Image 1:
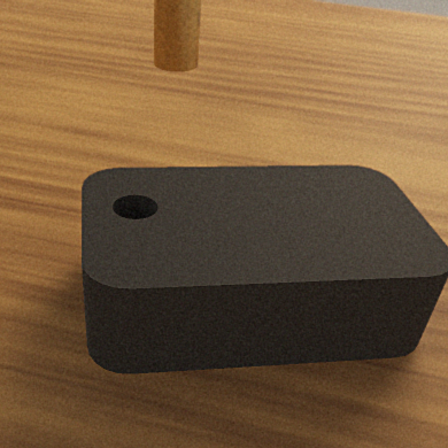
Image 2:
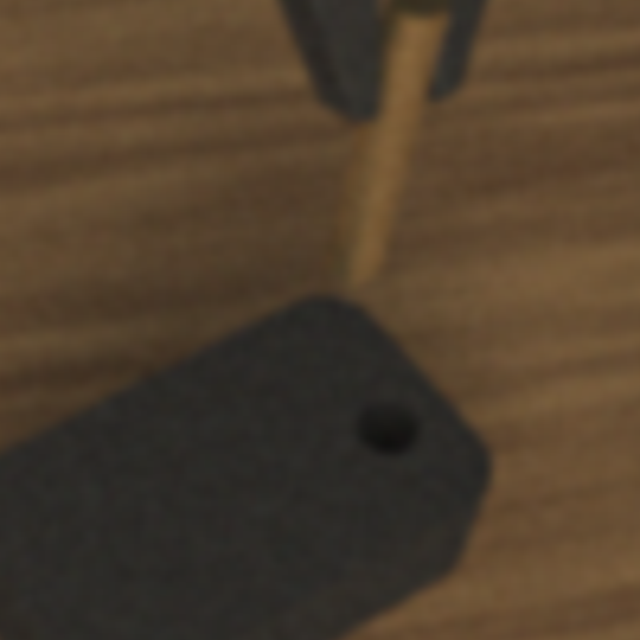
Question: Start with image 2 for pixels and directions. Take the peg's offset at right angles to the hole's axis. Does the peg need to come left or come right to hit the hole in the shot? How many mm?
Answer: Right, 8.8 mm
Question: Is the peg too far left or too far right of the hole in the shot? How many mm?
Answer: Left, 8.8 mm
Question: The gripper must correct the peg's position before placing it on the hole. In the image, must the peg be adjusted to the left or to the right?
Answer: To the right
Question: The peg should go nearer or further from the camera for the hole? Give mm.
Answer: Nearer, 1.1 mm.
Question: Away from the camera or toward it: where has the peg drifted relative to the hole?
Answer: Away from it
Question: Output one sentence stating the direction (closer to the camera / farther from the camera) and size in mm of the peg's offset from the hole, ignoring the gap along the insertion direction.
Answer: The peg is 1.1 mm farther from the camera.
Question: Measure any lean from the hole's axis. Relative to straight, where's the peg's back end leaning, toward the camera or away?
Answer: It's leaning away from the camera.
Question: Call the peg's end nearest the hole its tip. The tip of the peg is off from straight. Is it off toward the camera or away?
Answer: toward
